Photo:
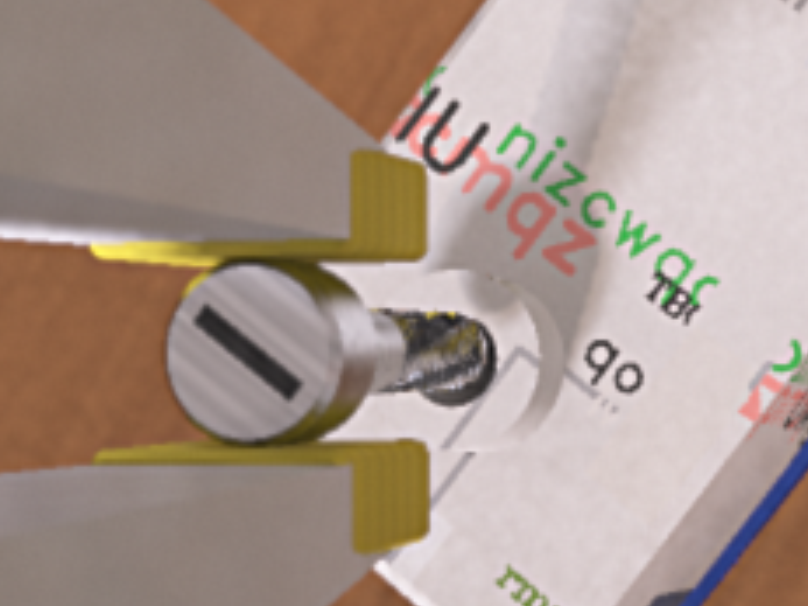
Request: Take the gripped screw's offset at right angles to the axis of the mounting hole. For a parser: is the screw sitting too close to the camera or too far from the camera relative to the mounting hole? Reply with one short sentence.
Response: It is too close to the camera.
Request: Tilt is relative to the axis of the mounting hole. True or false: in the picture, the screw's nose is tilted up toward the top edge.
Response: True
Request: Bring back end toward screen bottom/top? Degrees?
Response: Toward screen top, 4°
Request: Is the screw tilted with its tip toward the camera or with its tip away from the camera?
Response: It's tilted 2° with its tip away from the camera.
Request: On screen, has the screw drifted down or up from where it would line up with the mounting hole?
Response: Up
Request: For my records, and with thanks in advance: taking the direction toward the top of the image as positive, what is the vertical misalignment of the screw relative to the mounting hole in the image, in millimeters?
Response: +0.7 mm
